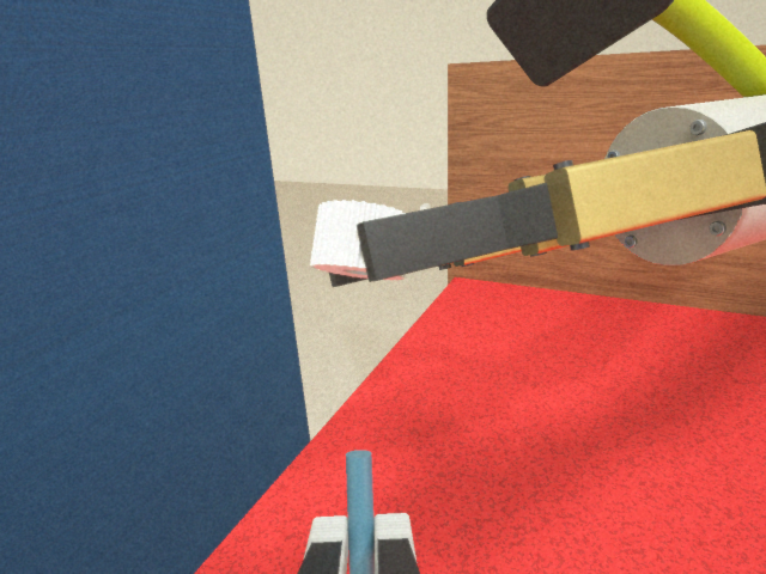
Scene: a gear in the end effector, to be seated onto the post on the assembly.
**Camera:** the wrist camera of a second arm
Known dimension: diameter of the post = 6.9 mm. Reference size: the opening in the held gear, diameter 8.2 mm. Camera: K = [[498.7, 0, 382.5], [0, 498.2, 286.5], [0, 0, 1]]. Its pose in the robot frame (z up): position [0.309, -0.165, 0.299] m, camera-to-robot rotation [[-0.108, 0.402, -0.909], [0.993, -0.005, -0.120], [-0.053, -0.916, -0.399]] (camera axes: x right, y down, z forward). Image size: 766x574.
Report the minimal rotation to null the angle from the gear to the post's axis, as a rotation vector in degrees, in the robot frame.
[8, 4, 4]

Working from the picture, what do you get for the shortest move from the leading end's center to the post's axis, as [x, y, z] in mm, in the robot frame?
[1.0, -1.1, 0.4]

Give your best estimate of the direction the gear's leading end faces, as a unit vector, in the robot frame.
[0.49, -0.12, -0.86]

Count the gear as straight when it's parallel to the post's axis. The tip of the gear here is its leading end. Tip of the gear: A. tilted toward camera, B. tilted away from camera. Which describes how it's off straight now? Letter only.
A

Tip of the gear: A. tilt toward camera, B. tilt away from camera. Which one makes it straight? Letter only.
B

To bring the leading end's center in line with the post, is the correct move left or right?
left

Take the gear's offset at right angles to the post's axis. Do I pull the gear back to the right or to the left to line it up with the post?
left

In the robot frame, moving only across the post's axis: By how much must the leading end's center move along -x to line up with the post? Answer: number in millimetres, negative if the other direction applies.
-1

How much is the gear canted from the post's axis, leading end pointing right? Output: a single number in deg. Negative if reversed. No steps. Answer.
-10

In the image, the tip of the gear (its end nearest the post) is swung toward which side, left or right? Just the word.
left

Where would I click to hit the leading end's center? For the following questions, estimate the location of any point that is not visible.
[357, 272]

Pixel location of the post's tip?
[358, 453]

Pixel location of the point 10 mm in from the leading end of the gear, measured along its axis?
[362, 236]

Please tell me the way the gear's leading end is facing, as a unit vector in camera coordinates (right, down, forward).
[-0.13, 0.99, -0.09]

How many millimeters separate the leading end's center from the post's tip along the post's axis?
48 mm

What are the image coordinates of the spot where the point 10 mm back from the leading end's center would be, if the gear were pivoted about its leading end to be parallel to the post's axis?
[356, 235]

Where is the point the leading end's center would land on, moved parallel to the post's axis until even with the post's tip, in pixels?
[363, 452]
